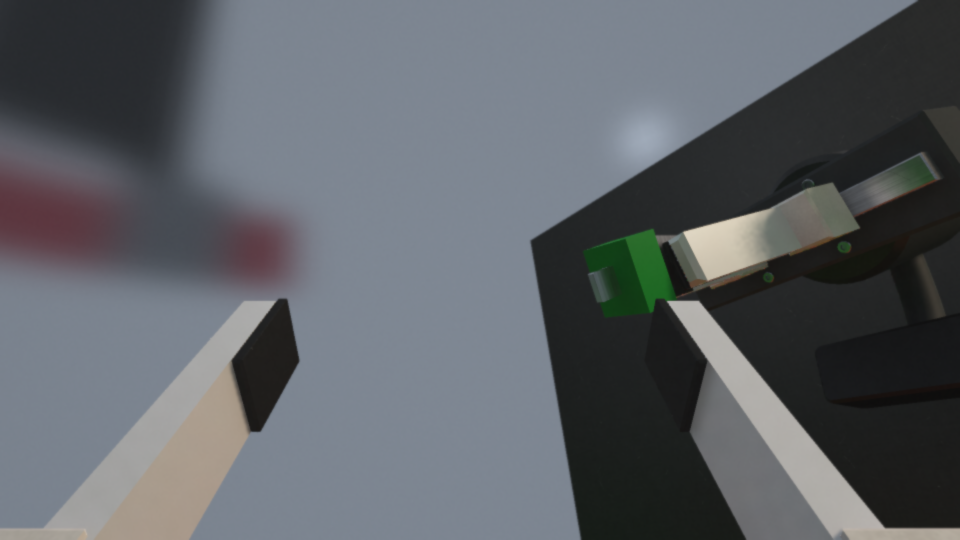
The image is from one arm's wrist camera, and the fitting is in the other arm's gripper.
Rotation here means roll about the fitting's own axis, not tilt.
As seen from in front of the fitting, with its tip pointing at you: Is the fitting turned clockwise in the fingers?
Yes

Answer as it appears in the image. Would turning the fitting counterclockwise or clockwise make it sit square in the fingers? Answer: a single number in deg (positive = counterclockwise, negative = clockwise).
13

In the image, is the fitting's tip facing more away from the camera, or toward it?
Toward

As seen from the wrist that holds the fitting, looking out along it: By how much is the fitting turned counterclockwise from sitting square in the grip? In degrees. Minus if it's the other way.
13

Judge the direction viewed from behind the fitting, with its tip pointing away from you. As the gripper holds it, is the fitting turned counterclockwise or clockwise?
Counterclockwise
